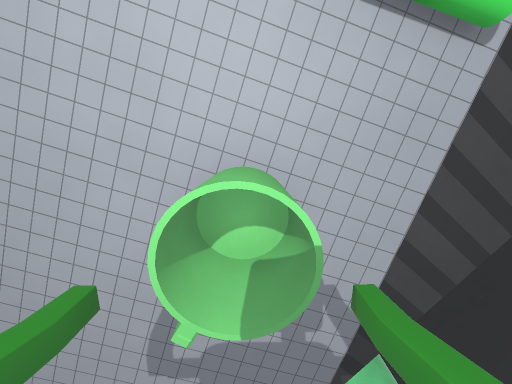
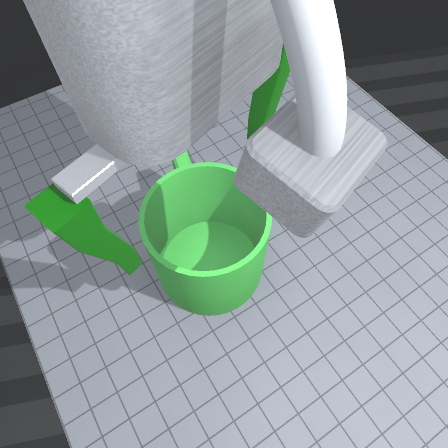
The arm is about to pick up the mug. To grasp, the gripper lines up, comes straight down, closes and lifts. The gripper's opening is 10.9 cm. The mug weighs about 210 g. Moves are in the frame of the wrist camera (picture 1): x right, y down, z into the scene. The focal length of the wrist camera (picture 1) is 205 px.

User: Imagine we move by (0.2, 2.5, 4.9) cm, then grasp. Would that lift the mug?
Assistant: Yes.
